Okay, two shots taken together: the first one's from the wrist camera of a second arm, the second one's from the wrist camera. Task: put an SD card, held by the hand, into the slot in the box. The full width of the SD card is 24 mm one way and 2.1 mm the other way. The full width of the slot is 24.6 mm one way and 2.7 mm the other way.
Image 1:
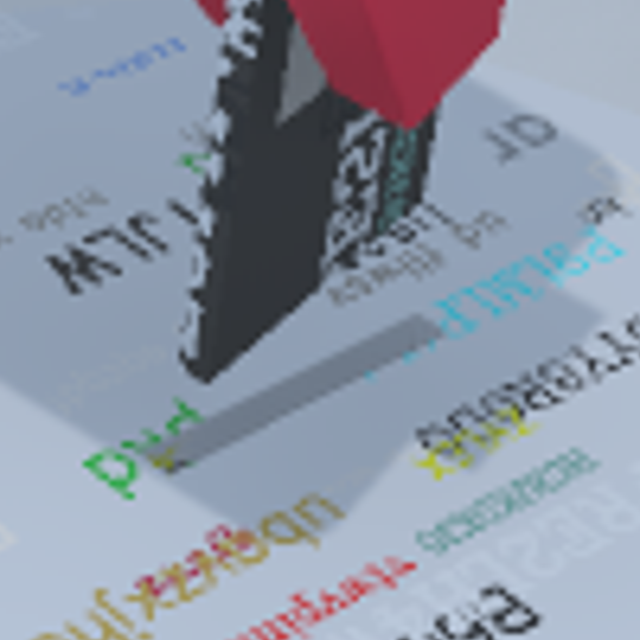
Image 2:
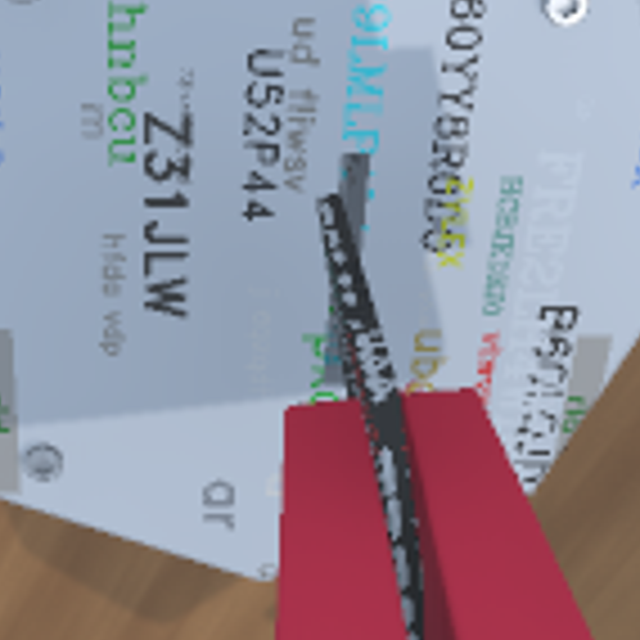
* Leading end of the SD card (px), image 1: [303, 285]
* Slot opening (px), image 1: [297, 391]
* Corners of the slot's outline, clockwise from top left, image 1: [137, 452], [418, 312], [448, 333], [167, 475]
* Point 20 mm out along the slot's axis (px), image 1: [344, 124]
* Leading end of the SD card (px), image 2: [345, 312]
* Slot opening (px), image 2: [345, 275]
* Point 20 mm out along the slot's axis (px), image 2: [374, 380]
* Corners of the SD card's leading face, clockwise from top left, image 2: [315, 196], [339, 191], [371, 415], [350, 419]
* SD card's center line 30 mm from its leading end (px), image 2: [398, 512]
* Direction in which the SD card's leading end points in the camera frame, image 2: [-0.12, -0.58, 0.81]
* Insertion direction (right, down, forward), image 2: [-0.11, -0.55, 0.83]
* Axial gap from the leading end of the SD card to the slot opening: 7.6 mm
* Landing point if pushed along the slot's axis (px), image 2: [335, 275]
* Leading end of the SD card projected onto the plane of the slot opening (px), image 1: [286, 383]
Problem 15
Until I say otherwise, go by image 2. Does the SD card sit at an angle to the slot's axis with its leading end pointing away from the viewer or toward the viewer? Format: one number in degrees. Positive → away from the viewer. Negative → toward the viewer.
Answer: -2
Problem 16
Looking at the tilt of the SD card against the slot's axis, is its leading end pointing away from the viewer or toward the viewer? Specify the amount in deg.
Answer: Toward, 2 degrees
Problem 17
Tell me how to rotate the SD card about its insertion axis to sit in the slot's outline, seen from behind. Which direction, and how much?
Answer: Clockwise, 12 degrees
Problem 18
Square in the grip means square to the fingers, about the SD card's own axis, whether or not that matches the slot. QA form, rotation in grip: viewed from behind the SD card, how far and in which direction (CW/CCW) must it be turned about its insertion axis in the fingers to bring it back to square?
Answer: 5° CW
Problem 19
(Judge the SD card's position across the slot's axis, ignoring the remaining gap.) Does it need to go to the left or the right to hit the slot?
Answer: right
